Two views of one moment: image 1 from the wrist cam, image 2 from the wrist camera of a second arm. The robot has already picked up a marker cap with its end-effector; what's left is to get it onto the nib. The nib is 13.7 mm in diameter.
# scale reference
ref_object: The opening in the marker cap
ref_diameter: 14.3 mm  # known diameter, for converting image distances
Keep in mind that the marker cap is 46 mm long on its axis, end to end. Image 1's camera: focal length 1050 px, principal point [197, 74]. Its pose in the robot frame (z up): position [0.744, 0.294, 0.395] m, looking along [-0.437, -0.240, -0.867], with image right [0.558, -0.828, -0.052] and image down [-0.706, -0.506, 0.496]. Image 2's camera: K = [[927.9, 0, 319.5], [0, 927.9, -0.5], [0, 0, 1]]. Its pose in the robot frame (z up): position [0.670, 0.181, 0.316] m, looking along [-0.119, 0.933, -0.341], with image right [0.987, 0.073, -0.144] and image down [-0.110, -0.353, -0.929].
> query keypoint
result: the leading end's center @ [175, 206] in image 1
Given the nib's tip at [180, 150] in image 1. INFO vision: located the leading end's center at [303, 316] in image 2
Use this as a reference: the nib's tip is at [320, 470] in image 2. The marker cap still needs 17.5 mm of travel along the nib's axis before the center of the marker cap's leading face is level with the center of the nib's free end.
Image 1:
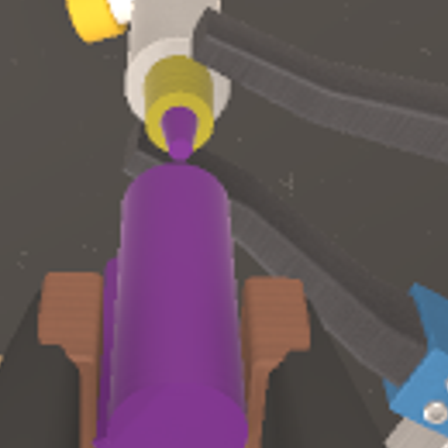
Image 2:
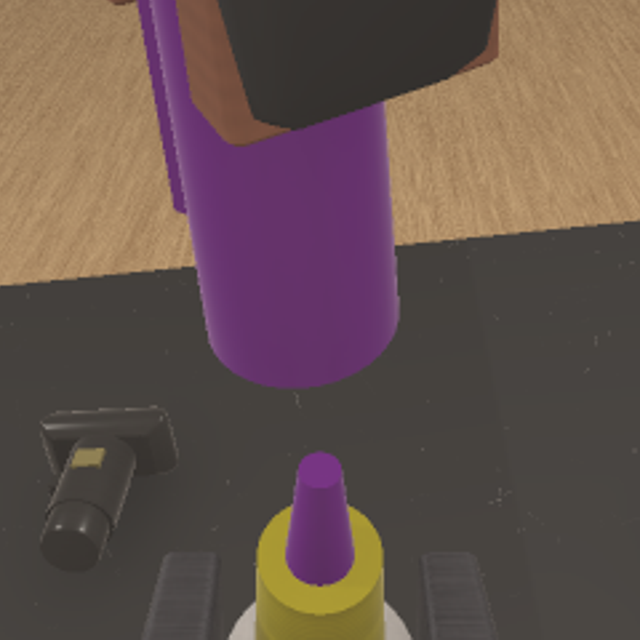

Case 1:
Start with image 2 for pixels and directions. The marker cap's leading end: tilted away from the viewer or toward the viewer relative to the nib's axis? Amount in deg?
2.4 degrees away

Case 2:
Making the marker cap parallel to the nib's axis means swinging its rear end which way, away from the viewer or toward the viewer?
away
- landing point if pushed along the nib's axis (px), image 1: [174, 155]
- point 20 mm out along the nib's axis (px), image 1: [182, 208]
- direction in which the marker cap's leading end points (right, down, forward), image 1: [-0.02, -0.48, 0.88]
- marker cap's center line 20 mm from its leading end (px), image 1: [176, 290]
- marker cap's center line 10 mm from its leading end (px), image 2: [292, 222]
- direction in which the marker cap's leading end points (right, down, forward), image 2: [0.09, 0.92, 0.39]

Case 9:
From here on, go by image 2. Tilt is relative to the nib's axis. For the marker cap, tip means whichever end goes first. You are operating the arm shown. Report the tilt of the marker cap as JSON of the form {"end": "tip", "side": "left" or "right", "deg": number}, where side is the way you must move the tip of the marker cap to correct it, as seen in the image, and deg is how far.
{"end": "tip", "side": "left", "deg": 5.0}
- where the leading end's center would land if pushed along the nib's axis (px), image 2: [304, 467]

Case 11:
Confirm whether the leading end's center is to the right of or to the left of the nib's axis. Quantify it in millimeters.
1 mm left
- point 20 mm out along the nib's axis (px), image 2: [320, 295]
